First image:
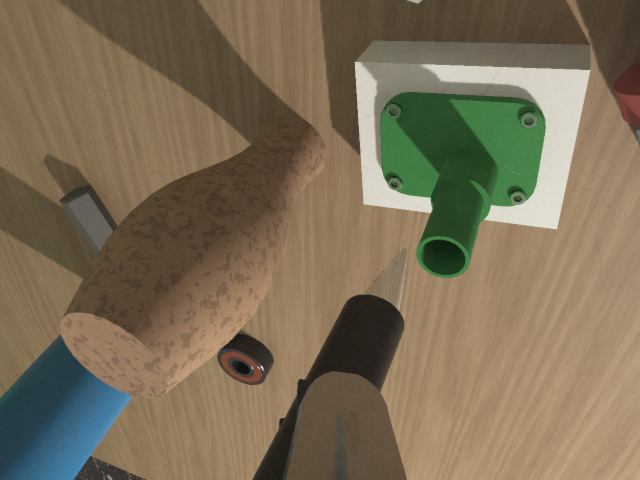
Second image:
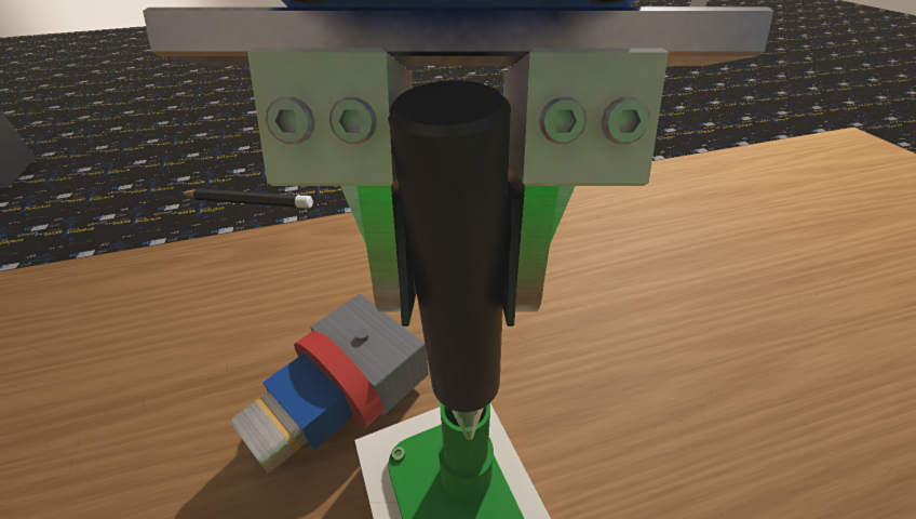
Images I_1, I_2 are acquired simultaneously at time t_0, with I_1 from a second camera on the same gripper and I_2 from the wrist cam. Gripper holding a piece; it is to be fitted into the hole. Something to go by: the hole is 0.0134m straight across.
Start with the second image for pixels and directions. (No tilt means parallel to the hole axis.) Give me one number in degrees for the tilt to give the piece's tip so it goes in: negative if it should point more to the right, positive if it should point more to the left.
+2°

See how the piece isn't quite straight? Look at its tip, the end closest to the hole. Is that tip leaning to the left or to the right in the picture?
Right

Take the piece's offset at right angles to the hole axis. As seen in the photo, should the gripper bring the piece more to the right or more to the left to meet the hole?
It should bring it more to the left.

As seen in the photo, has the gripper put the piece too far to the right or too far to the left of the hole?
It has put it too far to the right.

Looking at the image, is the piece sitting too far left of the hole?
No

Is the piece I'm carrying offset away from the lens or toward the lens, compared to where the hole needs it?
It's offset toward the lens.

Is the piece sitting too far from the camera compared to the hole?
No

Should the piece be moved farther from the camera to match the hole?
Yes
